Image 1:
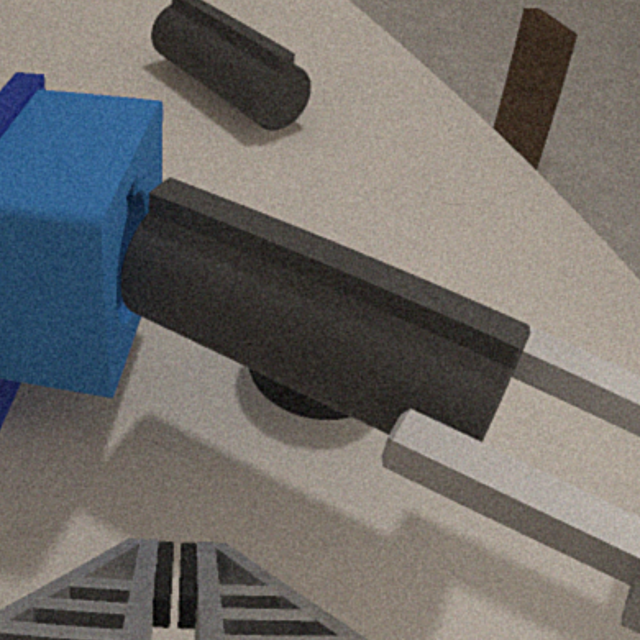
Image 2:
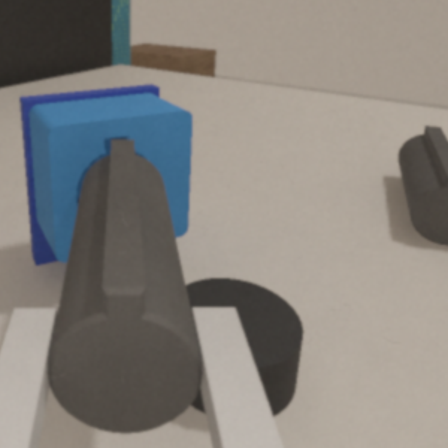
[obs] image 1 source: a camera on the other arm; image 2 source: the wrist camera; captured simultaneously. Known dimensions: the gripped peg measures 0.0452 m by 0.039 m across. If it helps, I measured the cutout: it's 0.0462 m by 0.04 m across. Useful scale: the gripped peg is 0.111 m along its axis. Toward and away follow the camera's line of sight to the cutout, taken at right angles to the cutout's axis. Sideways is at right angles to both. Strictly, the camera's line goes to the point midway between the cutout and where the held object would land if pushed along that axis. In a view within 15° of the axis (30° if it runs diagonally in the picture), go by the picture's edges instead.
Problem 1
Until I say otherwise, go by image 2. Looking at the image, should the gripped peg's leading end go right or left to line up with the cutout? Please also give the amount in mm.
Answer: 1.8 mm left
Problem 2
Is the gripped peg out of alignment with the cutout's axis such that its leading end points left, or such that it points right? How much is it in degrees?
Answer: 17° right
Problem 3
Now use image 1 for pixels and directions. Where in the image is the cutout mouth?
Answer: [133, 257]
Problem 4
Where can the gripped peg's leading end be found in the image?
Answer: [155, 253]
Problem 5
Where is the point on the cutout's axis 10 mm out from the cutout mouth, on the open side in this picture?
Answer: [165, 261]
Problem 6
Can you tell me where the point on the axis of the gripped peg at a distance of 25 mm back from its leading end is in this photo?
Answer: [225, 283]
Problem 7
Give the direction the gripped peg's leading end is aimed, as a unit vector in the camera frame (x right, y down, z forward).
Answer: [-0.84, -0.40, 0.36]
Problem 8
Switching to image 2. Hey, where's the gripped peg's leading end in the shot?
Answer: [123, 191]
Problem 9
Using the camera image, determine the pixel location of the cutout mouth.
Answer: [117, 190]
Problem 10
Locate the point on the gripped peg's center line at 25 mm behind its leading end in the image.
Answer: [123, 215]
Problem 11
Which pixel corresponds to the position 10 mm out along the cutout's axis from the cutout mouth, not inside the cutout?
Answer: [125, 198]
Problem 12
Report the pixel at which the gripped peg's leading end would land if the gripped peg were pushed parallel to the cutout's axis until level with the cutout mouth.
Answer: [117, 185]
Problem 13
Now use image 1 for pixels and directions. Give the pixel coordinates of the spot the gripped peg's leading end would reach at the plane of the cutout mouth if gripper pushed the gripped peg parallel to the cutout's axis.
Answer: [133, 250]
